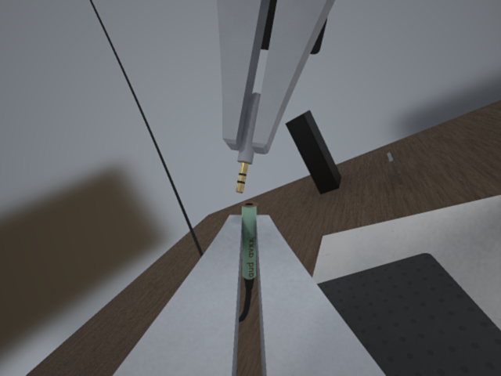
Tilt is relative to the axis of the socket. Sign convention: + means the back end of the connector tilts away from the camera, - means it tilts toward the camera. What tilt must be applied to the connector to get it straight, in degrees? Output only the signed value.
-16
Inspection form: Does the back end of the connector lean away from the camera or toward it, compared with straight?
The back end leans 16° away from the camera.
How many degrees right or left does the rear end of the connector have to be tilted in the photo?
10° left.
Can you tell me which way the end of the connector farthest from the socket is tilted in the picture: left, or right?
Right
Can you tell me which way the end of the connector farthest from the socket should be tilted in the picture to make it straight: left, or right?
Left
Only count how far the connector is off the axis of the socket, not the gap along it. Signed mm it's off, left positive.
5 mm
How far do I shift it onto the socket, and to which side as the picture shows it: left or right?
5 mm to the right
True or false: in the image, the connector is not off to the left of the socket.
False
